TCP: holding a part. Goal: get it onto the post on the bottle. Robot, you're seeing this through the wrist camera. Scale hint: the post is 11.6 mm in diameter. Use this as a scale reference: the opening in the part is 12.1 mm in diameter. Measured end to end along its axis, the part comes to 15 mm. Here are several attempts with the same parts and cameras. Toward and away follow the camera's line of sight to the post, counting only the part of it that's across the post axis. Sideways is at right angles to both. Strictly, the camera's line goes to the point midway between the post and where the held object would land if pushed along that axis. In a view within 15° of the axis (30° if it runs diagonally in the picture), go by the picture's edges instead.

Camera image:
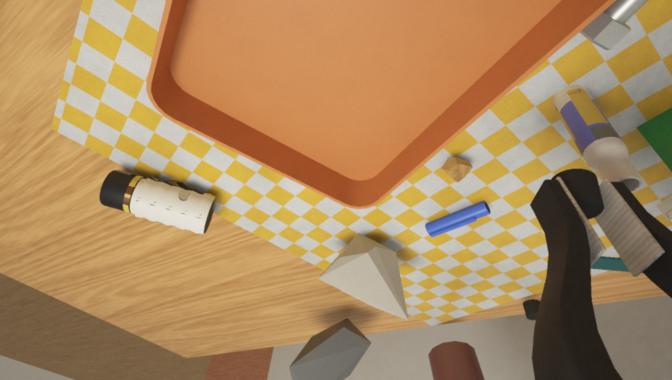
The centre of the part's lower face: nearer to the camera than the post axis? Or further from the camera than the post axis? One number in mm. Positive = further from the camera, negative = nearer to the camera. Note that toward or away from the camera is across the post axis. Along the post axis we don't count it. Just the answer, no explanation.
-19.3
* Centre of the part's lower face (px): (572, 181)
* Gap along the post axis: 2.7 mm

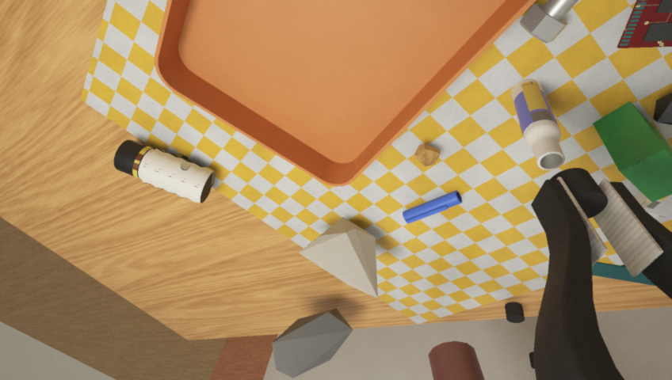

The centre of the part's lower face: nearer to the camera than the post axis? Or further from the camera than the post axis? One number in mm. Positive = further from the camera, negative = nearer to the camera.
-4.1
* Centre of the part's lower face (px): (567, 182)
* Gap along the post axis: 21.1 mm

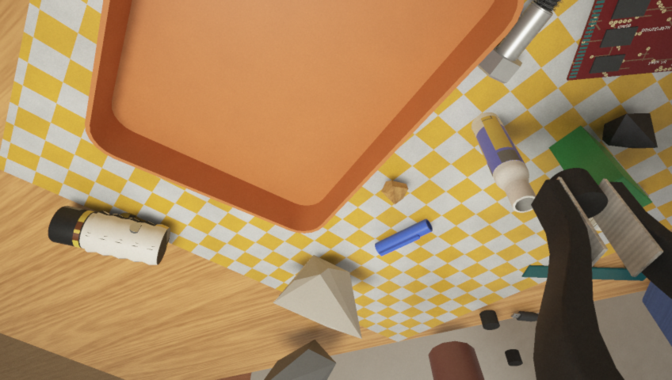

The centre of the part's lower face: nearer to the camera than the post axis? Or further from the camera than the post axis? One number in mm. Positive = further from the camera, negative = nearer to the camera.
-10.1
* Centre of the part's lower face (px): (567, 182)
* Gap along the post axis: 5.7 mm

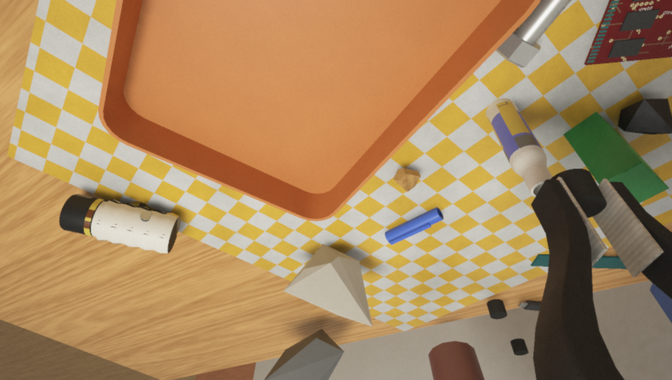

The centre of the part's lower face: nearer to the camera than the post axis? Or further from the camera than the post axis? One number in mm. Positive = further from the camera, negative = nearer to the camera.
-11.4
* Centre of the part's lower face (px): (568, 181)
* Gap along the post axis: 10.3 mm

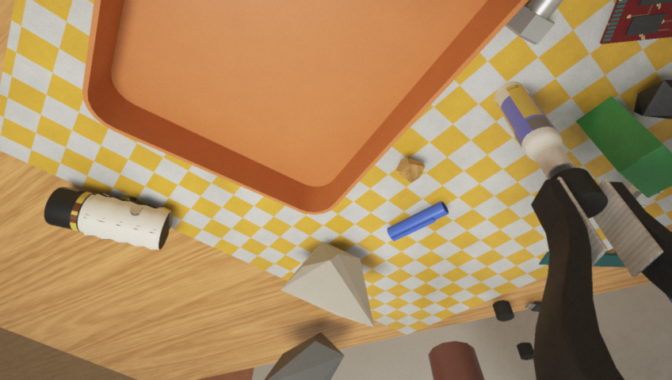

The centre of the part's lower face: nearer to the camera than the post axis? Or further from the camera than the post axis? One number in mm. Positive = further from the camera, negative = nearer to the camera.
0.0
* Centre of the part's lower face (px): (567, 182)
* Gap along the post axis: 6.2 mm

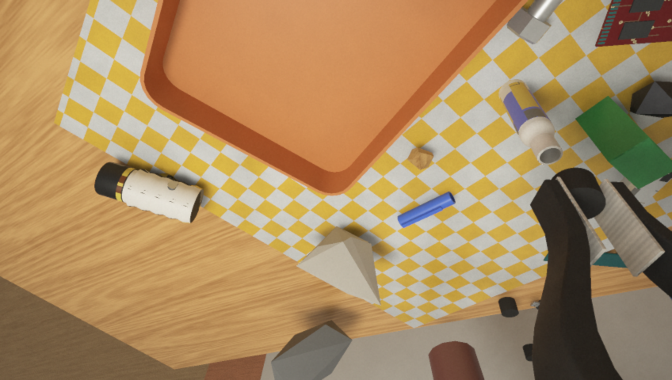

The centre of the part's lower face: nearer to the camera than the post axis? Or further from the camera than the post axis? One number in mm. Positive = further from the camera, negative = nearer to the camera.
-6.3
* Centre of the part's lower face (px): (571, 183)
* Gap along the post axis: 28.8 mm

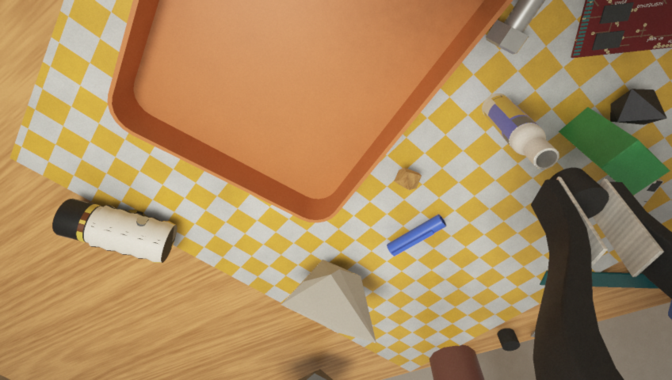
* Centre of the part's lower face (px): (565, 183)
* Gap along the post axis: 21.3 mm
